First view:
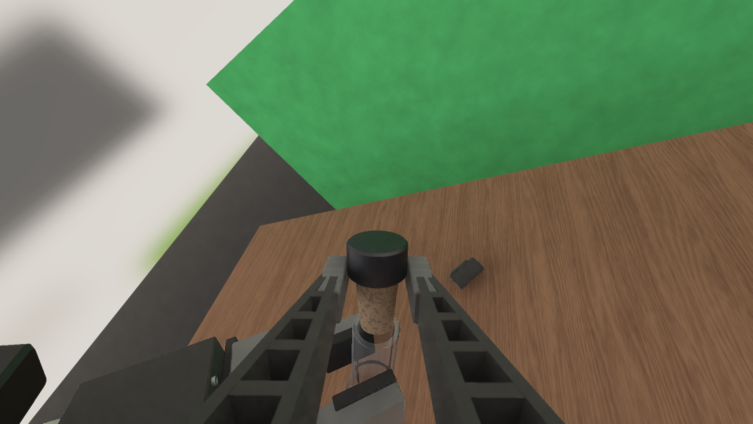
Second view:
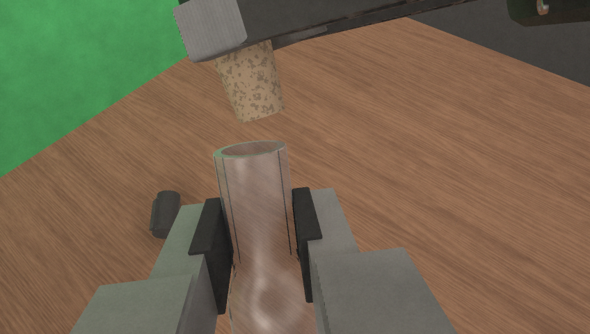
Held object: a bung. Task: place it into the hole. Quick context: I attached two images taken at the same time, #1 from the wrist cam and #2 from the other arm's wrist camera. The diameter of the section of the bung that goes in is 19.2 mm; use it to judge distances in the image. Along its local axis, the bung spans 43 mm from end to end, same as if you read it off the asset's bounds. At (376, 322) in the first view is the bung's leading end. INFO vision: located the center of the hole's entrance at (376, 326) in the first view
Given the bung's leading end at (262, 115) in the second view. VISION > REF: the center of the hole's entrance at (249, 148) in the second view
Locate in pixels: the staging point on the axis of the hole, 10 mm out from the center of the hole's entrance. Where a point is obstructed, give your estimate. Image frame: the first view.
(377, 313)

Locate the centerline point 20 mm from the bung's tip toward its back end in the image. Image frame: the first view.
(377, 286)

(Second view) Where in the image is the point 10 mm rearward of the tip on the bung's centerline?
(252, 85)

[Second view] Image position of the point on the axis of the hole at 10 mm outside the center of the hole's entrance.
(245, 119)

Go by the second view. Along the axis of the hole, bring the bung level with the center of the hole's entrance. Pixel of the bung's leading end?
(266, 147)

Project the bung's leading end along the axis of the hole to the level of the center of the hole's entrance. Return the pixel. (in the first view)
(375, 337)

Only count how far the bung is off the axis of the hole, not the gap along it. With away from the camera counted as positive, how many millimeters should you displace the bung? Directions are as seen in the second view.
3.2 mm

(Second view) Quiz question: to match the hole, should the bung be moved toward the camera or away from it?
Away from it

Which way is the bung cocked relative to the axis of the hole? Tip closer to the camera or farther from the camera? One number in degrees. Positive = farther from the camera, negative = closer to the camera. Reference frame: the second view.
-2

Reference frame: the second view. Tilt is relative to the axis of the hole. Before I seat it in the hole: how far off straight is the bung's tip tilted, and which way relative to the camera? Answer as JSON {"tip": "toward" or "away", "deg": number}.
{"tip": "toward", "deg": 2}

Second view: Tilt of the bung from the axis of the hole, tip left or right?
right

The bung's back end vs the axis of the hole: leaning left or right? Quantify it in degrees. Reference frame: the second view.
10° left

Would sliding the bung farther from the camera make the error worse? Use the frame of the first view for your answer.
No

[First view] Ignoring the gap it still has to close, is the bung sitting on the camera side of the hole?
Yes

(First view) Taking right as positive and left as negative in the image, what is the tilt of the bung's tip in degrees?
3°

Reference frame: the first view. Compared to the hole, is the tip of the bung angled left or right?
Right.
